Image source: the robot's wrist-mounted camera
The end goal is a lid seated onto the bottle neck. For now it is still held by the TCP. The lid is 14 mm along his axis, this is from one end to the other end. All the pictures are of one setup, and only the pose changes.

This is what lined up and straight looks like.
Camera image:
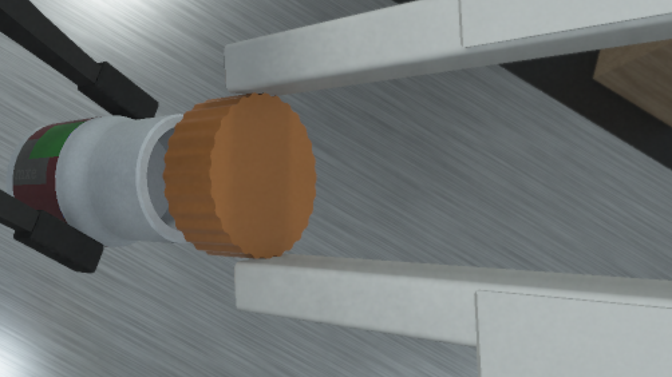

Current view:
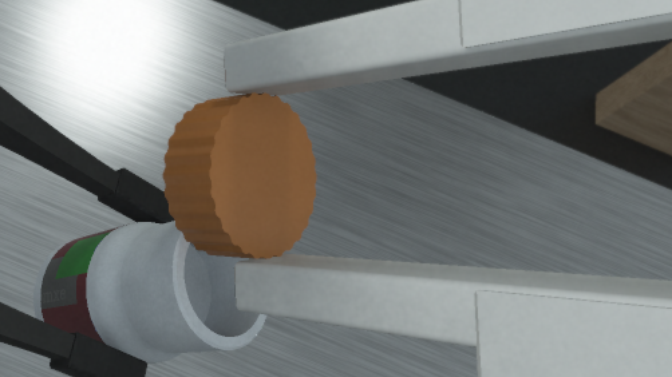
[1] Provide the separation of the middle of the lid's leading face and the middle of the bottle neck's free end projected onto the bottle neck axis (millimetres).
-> 4

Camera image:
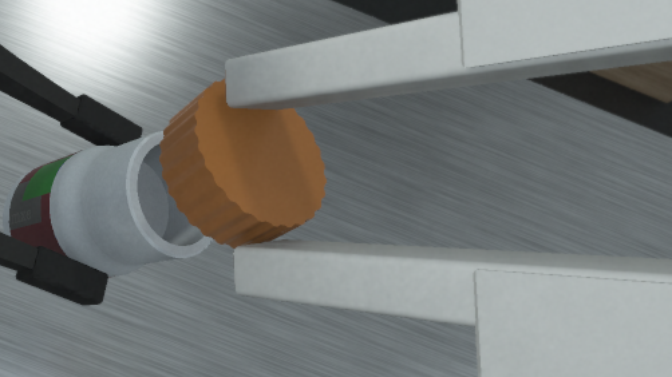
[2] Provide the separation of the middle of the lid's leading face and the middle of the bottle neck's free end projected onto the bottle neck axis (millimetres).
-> 15
